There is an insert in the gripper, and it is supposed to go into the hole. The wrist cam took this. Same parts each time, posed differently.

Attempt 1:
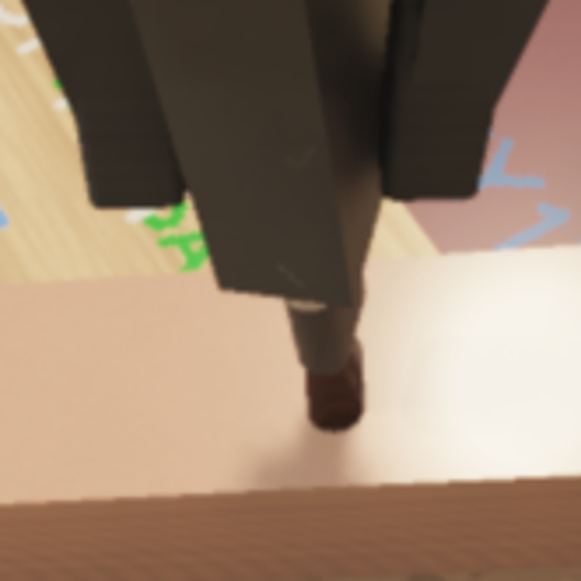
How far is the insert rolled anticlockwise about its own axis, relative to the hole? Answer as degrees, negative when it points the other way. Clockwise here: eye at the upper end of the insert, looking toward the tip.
-15

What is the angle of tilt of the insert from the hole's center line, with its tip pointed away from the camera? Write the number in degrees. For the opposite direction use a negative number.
0

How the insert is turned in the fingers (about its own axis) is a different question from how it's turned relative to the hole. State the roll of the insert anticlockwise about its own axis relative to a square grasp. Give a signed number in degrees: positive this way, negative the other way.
-17

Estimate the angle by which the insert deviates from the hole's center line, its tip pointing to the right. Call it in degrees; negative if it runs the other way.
3

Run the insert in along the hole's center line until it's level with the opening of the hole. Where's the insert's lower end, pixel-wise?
(337, 383)

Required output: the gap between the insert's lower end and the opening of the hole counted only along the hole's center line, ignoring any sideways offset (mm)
8.7

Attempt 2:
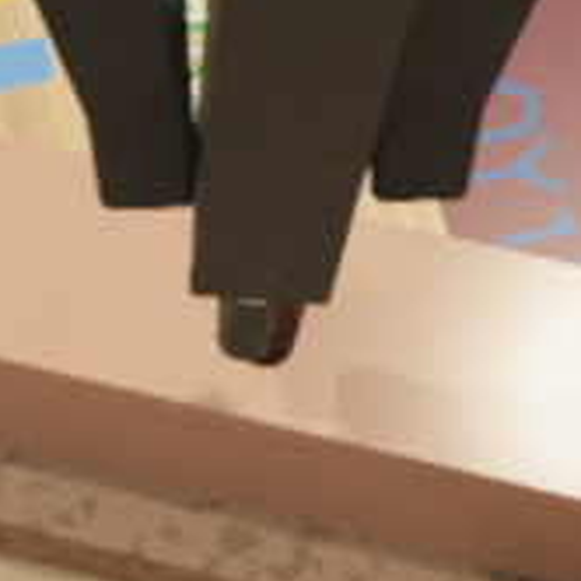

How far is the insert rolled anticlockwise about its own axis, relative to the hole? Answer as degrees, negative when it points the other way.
14

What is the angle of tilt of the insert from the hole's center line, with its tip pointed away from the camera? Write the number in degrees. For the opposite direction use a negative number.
3

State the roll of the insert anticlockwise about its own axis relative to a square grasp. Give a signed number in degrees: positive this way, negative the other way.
-3

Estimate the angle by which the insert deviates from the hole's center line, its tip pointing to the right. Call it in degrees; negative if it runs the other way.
-7

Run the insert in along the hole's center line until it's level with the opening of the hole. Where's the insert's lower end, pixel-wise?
(246, 376)

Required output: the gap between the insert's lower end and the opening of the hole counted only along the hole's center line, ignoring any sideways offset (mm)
10.6

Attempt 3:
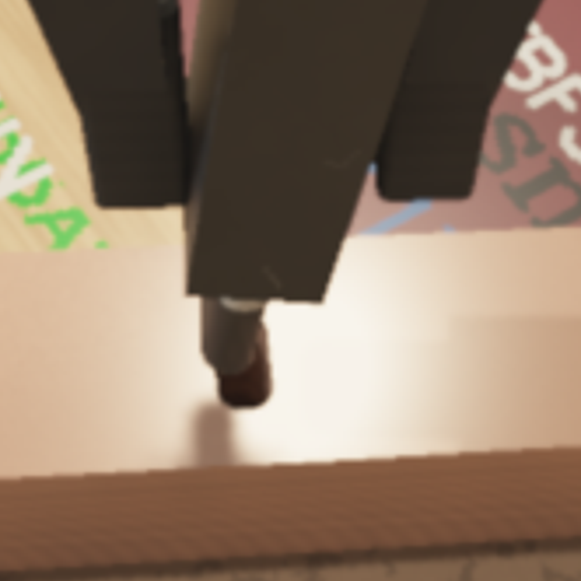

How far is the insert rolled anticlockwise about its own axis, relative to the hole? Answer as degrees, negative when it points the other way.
-3

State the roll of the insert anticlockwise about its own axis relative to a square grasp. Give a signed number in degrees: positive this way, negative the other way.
0

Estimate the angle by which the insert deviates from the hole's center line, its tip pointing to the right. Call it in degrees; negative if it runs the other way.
-6

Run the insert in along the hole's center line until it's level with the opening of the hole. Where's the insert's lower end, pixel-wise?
(223, 385)

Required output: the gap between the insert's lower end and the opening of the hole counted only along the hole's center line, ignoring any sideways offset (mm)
9.2

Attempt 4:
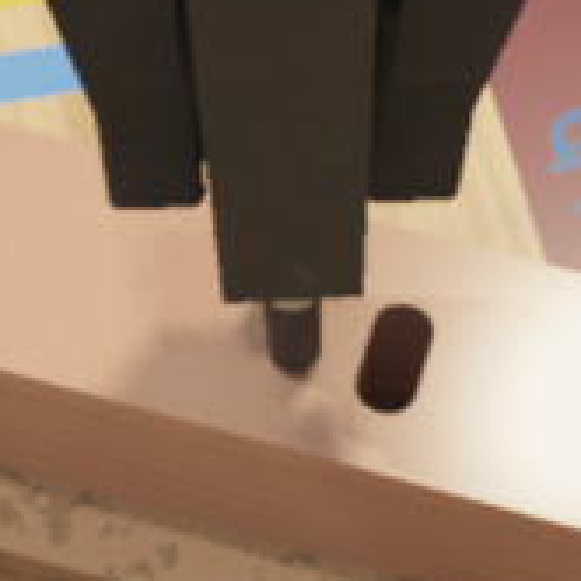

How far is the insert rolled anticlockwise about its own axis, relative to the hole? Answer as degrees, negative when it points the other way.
18

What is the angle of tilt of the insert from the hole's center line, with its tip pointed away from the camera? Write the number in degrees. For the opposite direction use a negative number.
-1

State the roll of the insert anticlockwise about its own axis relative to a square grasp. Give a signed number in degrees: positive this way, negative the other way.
0

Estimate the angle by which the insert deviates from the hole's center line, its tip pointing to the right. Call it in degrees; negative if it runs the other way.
4

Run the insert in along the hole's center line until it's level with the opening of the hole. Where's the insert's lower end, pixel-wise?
(293, 326)

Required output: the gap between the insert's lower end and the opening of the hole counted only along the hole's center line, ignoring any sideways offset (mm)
0.4

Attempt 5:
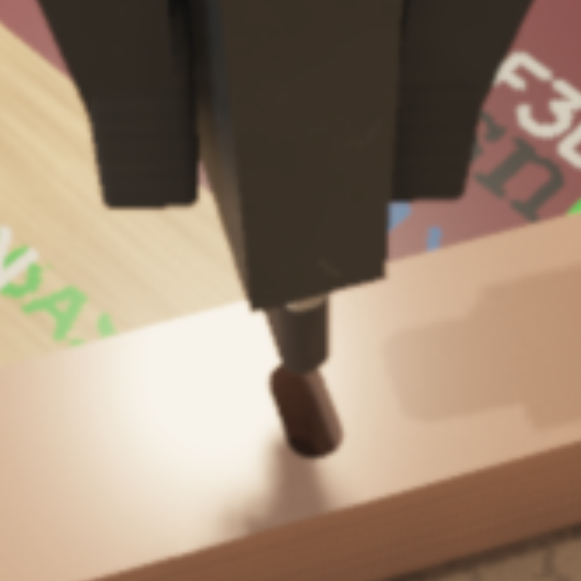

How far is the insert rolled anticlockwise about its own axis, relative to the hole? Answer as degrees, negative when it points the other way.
-2

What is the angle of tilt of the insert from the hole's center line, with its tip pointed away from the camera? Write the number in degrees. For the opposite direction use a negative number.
0

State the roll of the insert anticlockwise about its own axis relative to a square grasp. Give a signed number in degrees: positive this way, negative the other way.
14

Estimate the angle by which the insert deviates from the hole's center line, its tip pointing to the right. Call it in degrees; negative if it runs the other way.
3

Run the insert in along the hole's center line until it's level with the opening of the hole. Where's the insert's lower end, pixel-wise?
(292, 400)

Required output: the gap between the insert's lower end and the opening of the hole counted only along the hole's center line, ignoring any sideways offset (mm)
11.7

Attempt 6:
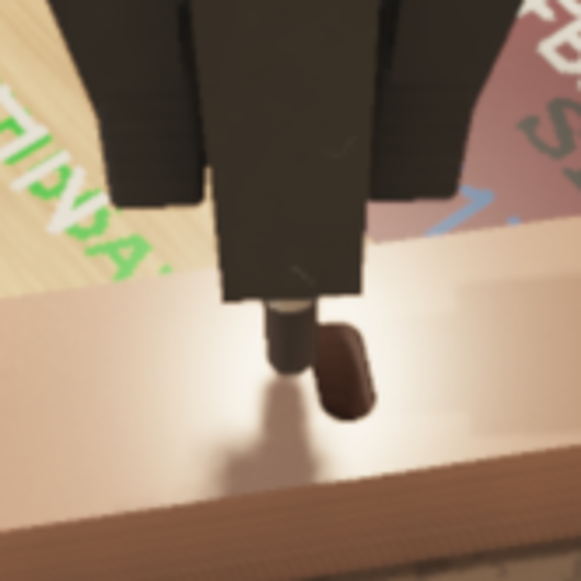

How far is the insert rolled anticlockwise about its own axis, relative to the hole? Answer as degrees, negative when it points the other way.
-7

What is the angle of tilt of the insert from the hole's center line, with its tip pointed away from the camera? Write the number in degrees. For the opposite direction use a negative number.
0

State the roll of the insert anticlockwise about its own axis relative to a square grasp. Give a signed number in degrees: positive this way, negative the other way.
0

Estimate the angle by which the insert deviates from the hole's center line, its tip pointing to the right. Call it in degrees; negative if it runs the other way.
2

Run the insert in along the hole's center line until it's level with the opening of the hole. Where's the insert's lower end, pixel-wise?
(289, 374)

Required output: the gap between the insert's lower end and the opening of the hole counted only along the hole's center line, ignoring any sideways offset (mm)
6.9

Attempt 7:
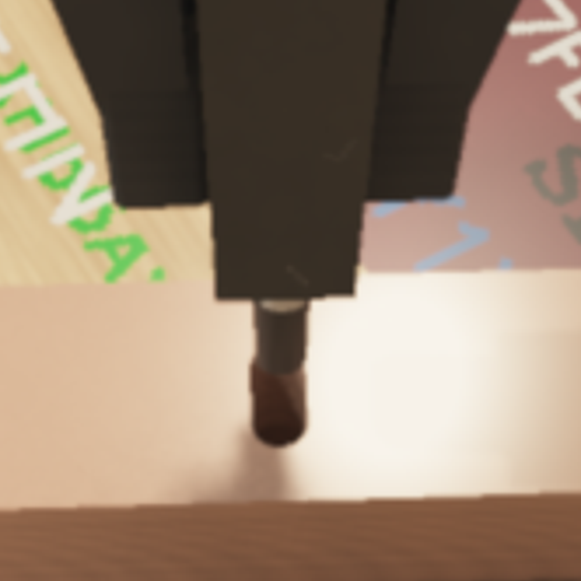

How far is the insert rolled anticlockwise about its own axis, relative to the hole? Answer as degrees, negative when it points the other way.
0

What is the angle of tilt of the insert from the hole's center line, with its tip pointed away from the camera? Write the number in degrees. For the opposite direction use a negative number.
0

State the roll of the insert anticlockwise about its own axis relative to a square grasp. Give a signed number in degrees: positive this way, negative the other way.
0

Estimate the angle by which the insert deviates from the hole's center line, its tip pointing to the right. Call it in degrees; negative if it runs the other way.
0

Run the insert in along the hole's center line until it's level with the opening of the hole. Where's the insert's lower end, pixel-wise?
(278, 395)

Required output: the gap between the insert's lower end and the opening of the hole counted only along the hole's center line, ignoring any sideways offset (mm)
10.7
